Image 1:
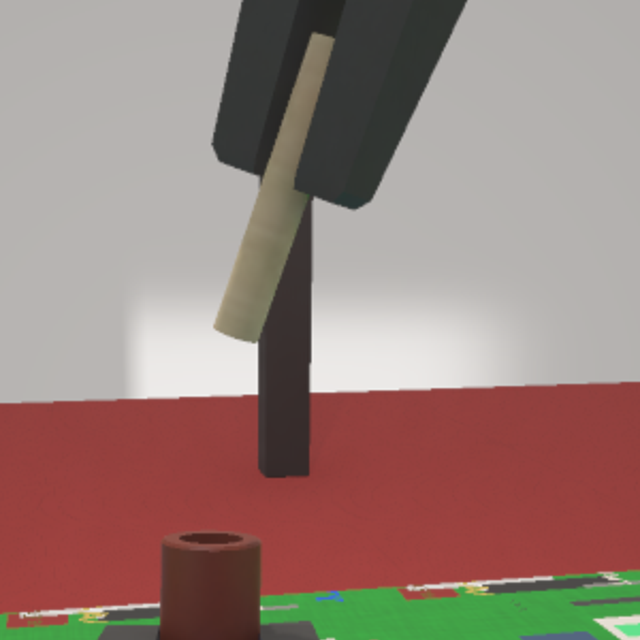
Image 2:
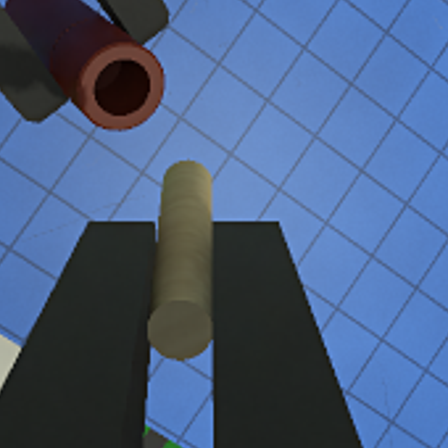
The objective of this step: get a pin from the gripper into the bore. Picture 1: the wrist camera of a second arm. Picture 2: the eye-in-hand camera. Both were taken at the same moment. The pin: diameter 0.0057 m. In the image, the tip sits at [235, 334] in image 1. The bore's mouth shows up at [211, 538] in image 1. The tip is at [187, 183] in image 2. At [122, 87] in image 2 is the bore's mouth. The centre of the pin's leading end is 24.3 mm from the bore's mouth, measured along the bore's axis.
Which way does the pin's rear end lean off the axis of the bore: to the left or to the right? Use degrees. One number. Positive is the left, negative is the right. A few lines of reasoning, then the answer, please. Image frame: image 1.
Tip at [235, 334]
20 mm back along its center line: [291, 172]
If it were straight, that would be at [237, 166]
The difference has a component of 52.3 px to the right
At about 8.5 px/mm, that's 52.3 / 8.5 = 6.2 mm
Its rear end leans asin(6.2 / 20) = 18° that way, so its tip points to the left
So: -18
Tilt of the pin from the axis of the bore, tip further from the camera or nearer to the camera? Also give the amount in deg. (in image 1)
12 degrees further
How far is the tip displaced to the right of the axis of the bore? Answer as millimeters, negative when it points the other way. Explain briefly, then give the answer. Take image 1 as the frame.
Tip at [235, 334], bore at [211, 538]
Gap along the axis ≈ 24.3 mm
Pushed straight in, it lands at [232, 533]
Its miss has a component of 20.8 px to the right
Scale that way ≈ 8.25 px/mm
Offset = 20.8 / 8.25 = 2.5 mm
So: 2.5
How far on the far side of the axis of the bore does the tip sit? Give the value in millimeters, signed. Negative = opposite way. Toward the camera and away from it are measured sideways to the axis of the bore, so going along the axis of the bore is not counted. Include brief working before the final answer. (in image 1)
Image 1: tip at [235, 334], bore at [211, 538]
Image 2: tip at [187, 183], bore at [122, 87]
Let g be the gap along the axis, d the offset away from image 1's camera, and s the offset to the right in image 1
s ≈ 2.5 mm
In image 1 it looks 24.6 mm out along the axis: 0.98 g + 0.17 d = 24.6
In image 2 it looks 12.7 mm out along the axis: 0.4 g + 0.9 d - 0.19 s = 12.7
Solving: g = 24.4 mm, d = 3.8 mm
So: 3.8
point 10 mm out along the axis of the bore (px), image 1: [212, 454]
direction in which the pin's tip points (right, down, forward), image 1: [-0.32, 0.91, 0.27]
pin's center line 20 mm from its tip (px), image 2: [183, 257]
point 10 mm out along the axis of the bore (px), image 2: [146, 109]
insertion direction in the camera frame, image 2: [-0.36, -0.20, 0.91]
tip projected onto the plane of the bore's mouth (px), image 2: [123, 122]
